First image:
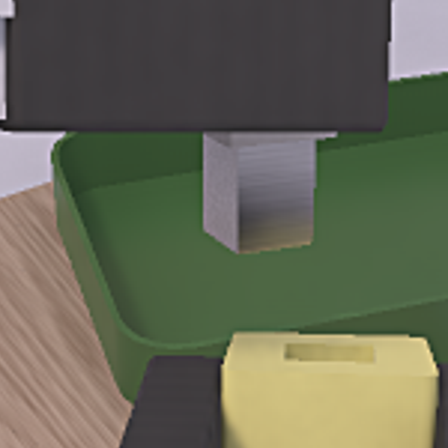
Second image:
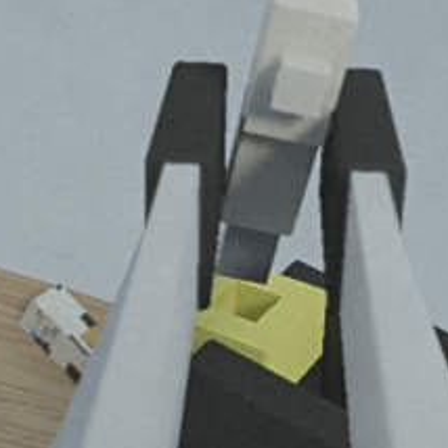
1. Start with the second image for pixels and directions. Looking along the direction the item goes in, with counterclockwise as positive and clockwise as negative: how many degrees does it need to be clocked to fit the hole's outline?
-28°
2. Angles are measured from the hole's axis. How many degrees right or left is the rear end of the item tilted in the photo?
11° right.
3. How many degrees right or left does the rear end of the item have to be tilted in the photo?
11° left.
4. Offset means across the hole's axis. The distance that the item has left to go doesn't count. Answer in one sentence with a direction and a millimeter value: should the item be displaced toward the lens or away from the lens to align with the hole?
It should be displaced 7.1 mm away from the lens.
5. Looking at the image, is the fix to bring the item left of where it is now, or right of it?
The fix is to bring it right.
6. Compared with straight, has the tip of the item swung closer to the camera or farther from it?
farther
